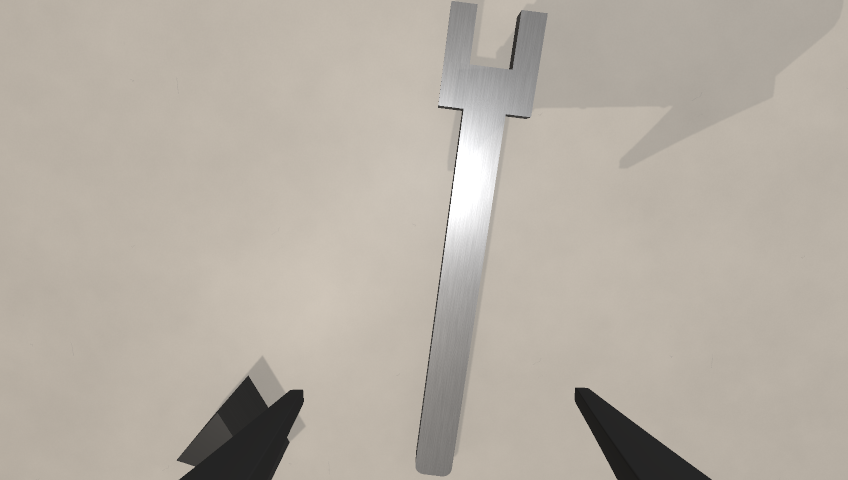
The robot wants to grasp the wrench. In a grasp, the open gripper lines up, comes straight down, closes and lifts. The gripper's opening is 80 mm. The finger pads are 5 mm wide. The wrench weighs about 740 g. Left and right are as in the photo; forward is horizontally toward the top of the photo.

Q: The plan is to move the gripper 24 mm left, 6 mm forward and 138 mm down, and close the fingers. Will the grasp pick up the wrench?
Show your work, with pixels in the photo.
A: Open fingertips: (325, 265) and (461, 263)
Their height above the table: 6 mm
Way in: a finger hits the wrench at (462, 263).
Answer: No
